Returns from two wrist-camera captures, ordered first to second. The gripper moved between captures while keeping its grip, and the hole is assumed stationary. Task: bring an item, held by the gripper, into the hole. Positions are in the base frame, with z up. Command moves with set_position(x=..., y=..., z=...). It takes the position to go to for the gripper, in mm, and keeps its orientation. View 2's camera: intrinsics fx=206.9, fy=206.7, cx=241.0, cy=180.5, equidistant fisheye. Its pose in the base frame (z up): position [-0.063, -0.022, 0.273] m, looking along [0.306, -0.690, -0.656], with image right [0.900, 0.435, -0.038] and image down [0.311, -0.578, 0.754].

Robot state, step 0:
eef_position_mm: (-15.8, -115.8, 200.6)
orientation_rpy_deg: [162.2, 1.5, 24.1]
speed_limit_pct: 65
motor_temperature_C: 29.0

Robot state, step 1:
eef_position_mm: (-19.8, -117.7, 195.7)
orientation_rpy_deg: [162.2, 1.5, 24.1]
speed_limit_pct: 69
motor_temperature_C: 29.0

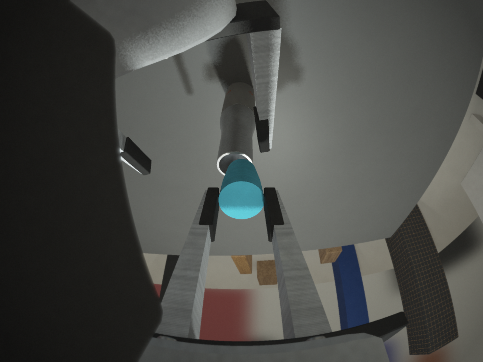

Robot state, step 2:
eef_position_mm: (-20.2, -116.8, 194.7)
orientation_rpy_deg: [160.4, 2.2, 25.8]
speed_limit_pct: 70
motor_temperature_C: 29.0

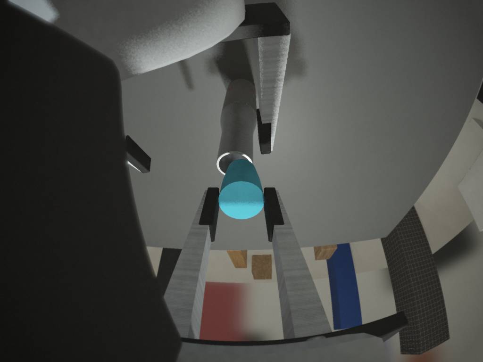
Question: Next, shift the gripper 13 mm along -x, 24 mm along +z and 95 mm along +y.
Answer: set_position(x=-33.2, y=-21.8, z=218.7)
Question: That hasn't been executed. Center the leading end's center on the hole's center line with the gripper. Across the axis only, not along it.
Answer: set_position(x=-23.1, y=-125.4, z=194.7)
